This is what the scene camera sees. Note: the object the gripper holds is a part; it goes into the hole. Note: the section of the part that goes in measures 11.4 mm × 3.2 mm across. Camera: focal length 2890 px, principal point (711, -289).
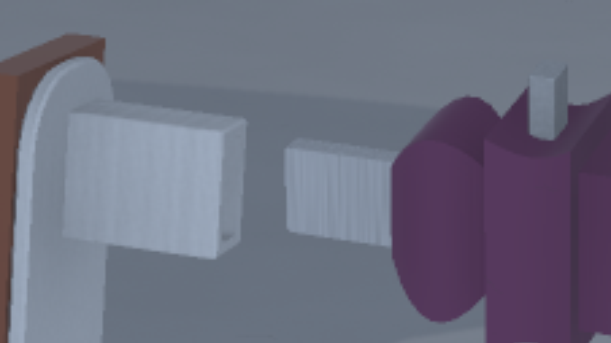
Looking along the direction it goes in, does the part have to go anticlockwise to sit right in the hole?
No

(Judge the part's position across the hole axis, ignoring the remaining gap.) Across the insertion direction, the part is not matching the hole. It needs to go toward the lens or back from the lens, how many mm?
Back from the lens, 9 mm.

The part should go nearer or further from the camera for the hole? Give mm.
Further, 9 mm.

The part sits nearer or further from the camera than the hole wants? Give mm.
Nearer, 9 mm.

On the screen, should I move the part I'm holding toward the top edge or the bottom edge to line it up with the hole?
bottom

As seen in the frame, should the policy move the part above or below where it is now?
Below
